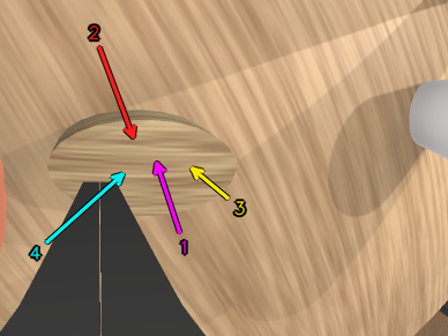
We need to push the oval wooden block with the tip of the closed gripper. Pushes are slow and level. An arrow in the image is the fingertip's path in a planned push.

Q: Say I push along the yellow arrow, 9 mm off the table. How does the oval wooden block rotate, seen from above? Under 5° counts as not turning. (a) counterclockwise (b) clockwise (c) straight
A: a
